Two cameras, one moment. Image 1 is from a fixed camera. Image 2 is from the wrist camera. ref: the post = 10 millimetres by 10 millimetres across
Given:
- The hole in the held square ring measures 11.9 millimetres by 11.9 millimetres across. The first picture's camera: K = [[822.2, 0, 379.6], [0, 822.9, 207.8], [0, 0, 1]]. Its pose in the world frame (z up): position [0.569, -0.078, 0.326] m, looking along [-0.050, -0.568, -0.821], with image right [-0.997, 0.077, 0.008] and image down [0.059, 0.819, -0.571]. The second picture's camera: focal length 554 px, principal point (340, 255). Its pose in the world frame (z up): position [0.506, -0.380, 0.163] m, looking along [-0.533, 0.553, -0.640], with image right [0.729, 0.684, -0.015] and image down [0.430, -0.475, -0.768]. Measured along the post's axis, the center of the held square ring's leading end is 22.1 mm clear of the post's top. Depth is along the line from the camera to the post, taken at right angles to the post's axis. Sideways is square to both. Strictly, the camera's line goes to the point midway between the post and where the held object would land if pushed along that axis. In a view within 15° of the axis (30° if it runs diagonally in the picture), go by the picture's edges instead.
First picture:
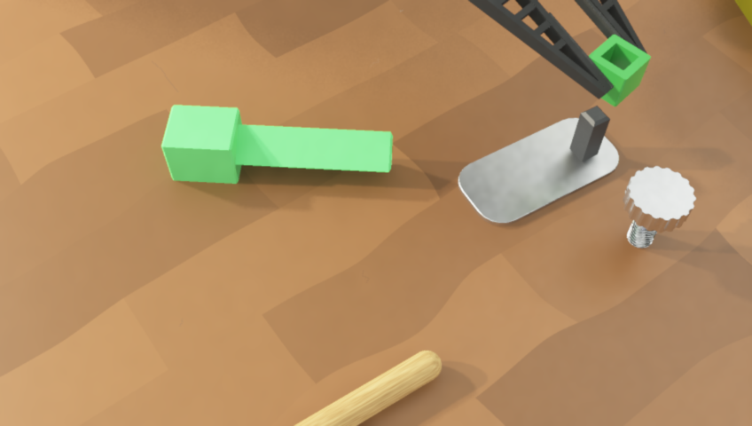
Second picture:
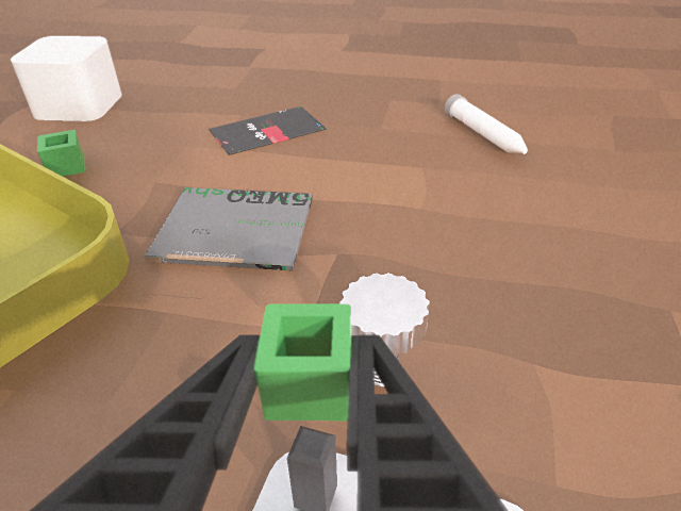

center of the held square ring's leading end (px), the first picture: (609, 84)
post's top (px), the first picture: (596, 114)
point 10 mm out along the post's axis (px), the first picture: (600, 99)
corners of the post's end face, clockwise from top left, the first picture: (585, 111), (597, 106), (606, 116), (594, 121)
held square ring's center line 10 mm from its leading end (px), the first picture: (615, 68)
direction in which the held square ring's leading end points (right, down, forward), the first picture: [-0.03, 0.57, 0.82]
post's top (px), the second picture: (311, 443)
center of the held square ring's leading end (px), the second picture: (310, 385)
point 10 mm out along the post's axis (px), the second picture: (309, 421)
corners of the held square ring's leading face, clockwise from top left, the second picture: (274, 353), (352, 353), (351, 421), (263, 421)
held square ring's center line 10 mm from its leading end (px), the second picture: (307, 357)
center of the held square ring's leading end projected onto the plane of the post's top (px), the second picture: (314, 437)
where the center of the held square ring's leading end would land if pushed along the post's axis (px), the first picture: (598, 116)
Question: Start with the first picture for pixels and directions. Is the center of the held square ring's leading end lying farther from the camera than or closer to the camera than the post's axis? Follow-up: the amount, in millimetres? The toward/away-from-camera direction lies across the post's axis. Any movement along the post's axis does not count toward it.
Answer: 1.4 mm closer
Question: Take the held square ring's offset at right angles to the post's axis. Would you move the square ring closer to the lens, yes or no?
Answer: No
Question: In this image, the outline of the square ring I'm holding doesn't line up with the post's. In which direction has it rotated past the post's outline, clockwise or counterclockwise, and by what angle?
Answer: Counterclockwise, 16°.
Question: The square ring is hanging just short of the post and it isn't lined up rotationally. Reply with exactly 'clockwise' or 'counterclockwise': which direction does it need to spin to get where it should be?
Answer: clockwise
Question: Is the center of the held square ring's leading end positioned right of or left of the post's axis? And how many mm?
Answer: 1.5 mm right
